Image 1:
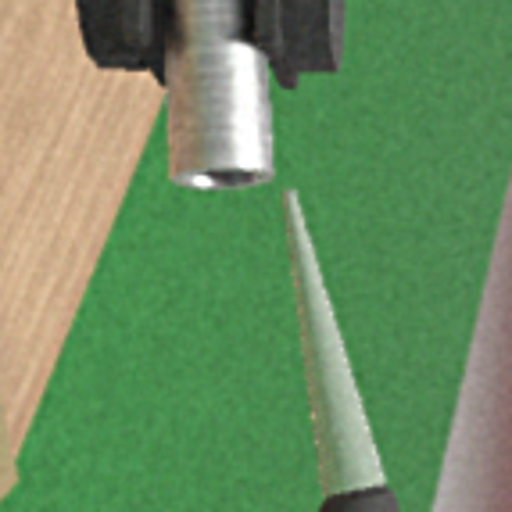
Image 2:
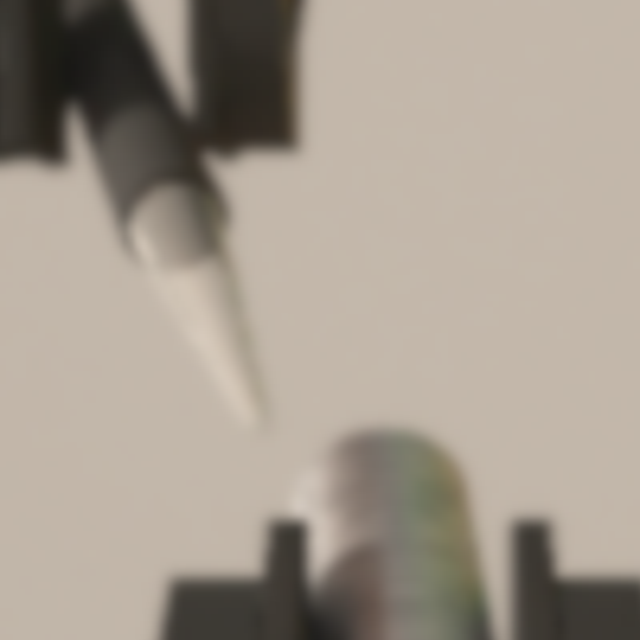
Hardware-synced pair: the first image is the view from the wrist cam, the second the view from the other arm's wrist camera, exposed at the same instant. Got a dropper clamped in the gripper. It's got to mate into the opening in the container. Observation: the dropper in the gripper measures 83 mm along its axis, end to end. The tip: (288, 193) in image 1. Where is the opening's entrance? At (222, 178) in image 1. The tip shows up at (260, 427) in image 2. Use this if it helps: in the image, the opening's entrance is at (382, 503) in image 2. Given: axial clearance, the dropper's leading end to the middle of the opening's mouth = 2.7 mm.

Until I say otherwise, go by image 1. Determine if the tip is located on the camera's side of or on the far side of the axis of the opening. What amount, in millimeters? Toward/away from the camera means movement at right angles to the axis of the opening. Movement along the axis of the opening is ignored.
5 mm to the camera's side

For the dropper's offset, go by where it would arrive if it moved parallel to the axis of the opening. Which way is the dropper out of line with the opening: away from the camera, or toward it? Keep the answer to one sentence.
It is out of line toward the camera.

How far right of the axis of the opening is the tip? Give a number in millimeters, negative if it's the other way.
6

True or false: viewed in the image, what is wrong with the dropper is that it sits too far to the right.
True

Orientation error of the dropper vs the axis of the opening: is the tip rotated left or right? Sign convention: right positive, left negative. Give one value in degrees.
-9

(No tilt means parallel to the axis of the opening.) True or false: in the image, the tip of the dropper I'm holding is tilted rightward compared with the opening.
False
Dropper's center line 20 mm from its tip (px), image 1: (332, 392)
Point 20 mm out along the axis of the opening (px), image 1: (232, 377)
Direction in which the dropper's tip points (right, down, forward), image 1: [-0.22, -0.97, 0.06]
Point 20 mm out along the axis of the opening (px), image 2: (361, 348)
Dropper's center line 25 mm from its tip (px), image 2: (189, 254)
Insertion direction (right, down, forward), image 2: [0.08, 0.40, -0.91]
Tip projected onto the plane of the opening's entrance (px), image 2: (262, 449)
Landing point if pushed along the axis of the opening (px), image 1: (286, 165)

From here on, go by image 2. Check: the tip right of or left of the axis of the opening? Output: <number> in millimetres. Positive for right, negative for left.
-7

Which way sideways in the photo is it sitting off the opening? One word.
left
